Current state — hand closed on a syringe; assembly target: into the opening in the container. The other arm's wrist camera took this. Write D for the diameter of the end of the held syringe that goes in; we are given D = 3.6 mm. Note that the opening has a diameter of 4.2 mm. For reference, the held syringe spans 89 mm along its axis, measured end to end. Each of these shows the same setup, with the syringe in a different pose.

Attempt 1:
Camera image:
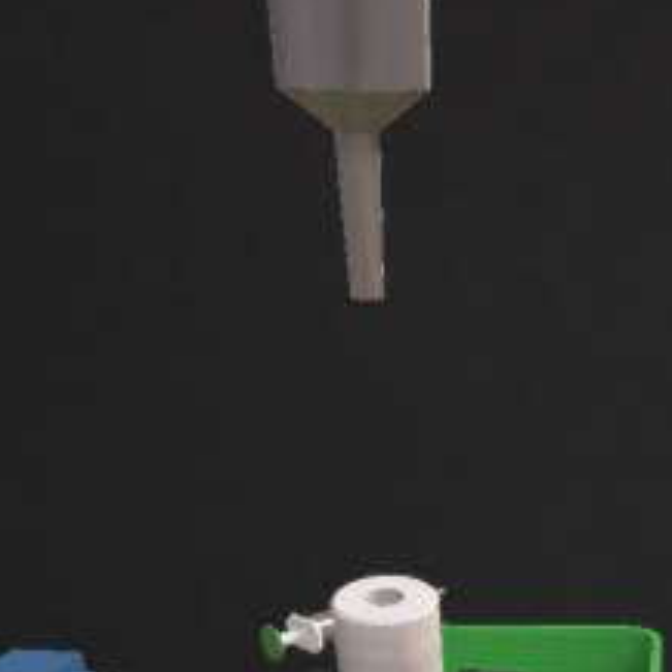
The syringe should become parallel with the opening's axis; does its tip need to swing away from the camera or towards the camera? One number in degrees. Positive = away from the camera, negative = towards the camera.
0
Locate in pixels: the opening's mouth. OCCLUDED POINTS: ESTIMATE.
(384, 597)
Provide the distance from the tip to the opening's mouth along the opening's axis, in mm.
30 mm

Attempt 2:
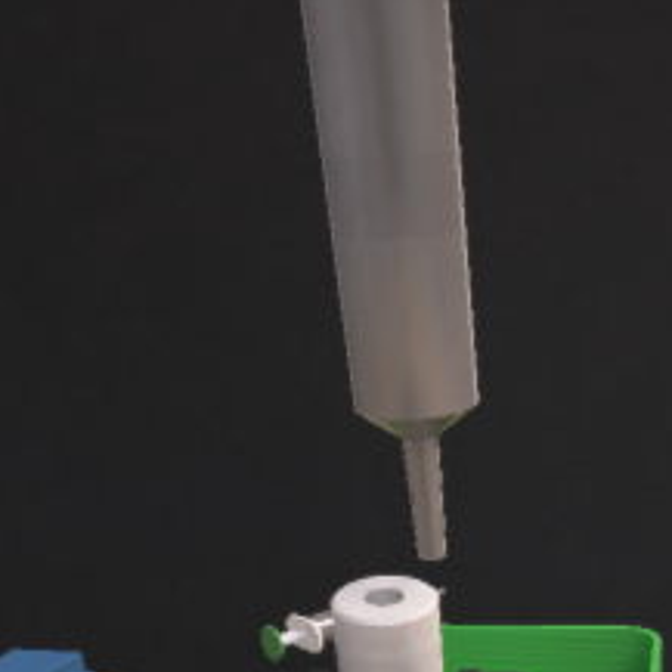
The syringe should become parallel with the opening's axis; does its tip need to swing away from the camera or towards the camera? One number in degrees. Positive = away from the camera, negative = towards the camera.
4
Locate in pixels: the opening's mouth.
(384, 597)
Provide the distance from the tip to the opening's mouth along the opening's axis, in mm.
3 mm
